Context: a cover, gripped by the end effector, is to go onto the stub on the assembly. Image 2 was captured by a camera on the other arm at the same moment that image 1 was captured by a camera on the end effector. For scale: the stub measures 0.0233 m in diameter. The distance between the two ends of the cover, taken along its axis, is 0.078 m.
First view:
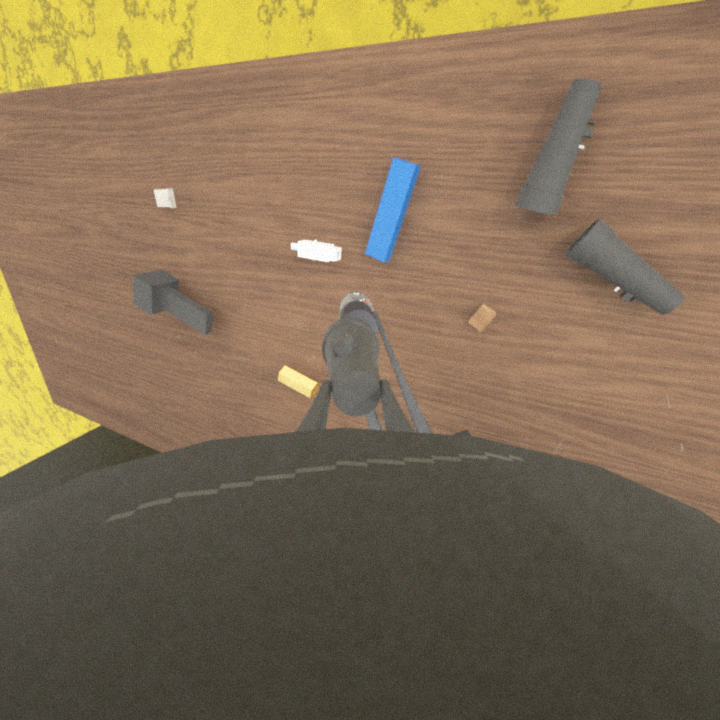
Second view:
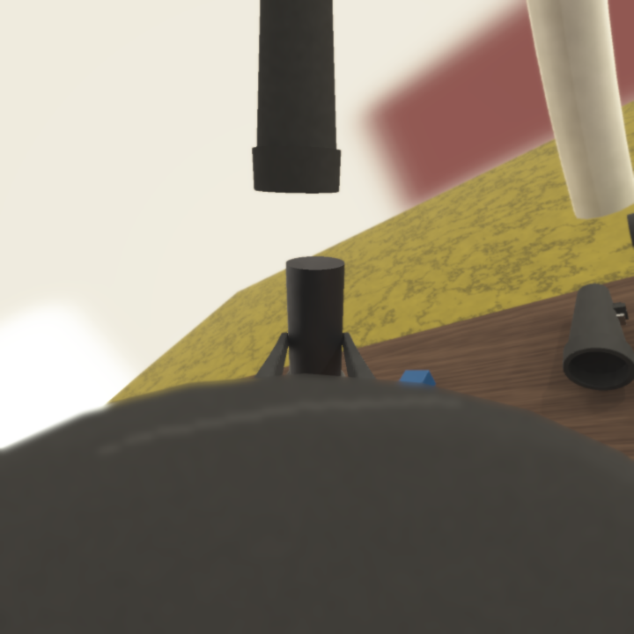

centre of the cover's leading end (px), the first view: (350, 343)
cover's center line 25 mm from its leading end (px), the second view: (296, 109)

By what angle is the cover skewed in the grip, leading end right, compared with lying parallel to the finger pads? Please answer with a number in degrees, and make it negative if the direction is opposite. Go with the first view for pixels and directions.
-3
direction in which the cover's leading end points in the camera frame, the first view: [-0.05, -0.27, 0.96]

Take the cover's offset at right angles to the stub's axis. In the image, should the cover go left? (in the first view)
No

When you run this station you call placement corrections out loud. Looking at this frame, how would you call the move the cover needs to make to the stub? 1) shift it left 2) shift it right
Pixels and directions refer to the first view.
2
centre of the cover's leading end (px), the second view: (297, 190)
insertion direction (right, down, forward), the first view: [-0.03, -0.26, 0.96]
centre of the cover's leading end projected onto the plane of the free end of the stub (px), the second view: (298, 263)
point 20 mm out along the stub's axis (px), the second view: (315, 208)
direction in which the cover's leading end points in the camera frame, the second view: [-0.02, 0.92, 0.40]
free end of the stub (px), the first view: (358, 328)

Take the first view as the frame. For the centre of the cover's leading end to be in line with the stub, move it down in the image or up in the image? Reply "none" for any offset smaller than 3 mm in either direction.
up
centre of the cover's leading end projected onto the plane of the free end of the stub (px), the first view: (350, 334)
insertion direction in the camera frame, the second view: [0.00, 0.92, 0.38]
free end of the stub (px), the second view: (315, 262)
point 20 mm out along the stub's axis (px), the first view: (359, 334)
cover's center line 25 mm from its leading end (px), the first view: (351, 355)
